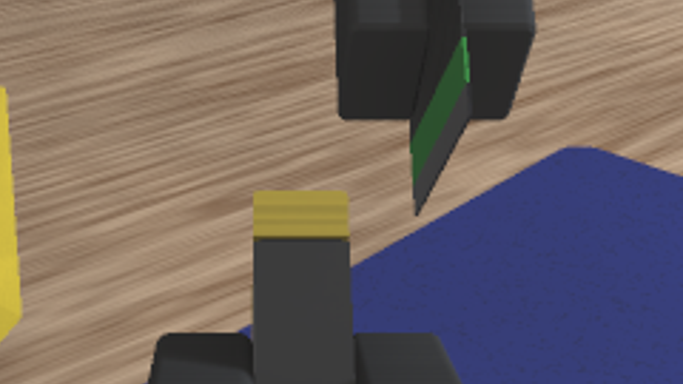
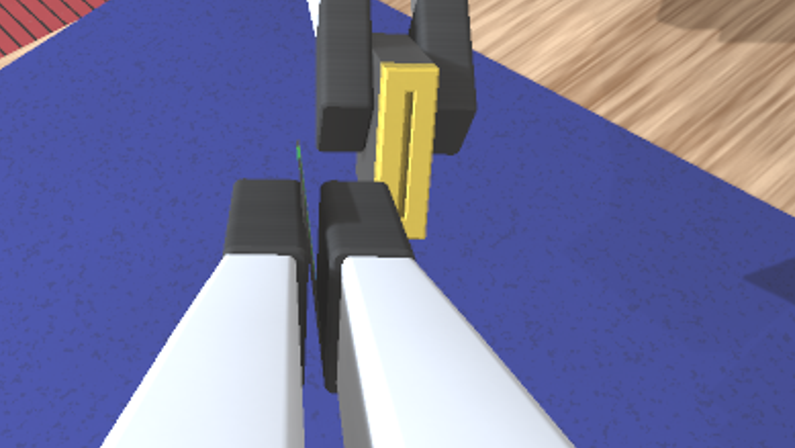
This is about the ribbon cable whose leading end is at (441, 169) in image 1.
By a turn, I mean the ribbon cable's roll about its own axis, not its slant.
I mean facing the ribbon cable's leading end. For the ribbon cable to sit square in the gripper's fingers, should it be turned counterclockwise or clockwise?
counterclockwise
